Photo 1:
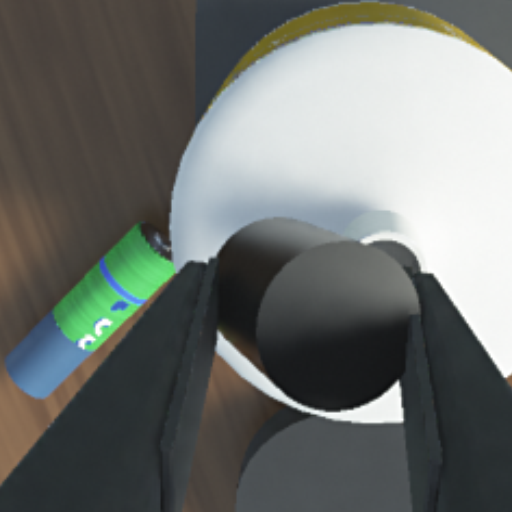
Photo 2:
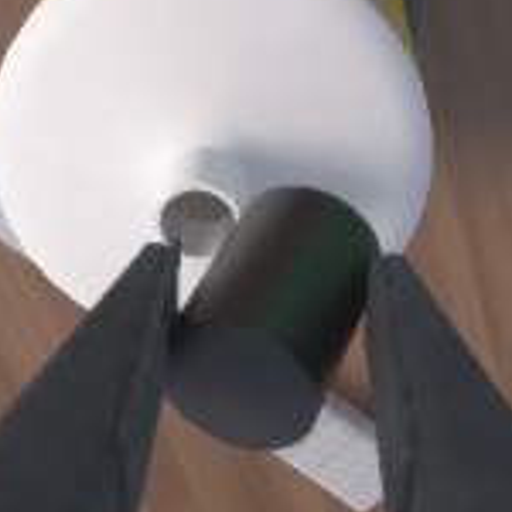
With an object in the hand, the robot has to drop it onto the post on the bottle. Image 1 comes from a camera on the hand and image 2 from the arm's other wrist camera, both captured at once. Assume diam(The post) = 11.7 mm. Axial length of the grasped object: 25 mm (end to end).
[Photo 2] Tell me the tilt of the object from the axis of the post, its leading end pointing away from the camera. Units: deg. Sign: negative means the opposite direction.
-11
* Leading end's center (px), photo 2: (309, 247)
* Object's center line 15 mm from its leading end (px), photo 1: (312, 310)
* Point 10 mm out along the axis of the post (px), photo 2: (190, 264)

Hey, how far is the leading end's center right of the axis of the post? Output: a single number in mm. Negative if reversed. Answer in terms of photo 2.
13.7

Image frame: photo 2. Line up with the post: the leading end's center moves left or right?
Left

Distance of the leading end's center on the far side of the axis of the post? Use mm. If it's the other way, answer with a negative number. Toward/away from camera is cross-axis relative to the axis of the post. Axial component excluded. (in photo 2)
-1.2
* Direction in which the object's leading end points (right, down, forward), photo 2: [0.36, -0.61, 0.71]

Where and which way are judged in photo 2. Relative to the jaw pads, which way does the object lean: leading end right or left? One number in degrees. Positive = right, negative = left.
18
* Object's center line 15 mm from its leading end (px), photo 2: (266, 328)
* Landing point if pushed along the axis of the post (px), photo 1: (278, 274)
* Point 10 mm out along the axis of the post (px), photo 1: (388, 301)
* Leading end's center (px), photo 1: (276, 288)
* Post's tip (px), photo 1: (384, 274)
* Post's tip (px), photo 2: (197, 224)
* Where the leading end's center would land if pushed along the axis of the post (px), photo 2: (309, 225)
